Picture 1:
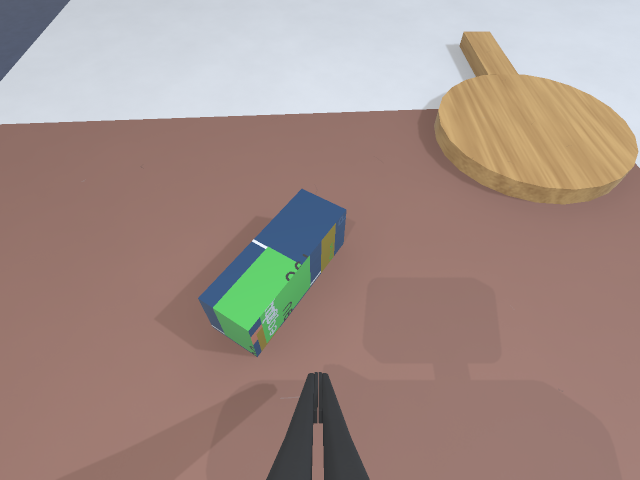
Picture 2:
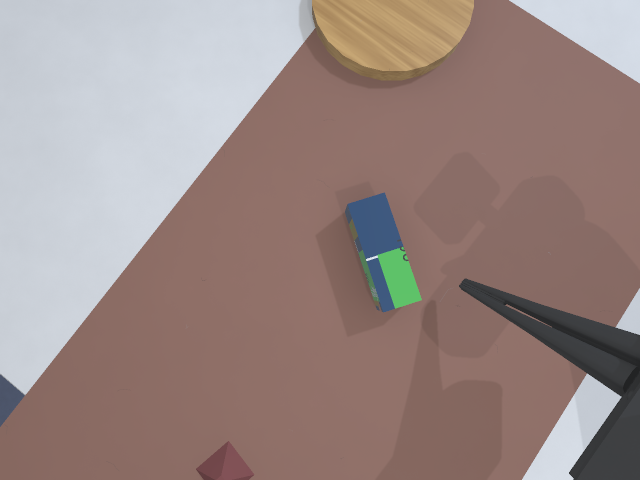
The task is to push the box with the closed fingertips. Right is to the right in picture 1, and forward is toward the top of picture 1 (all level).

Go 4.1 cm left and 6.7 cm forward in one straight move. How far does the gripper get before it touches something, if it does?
About 3.6 cm
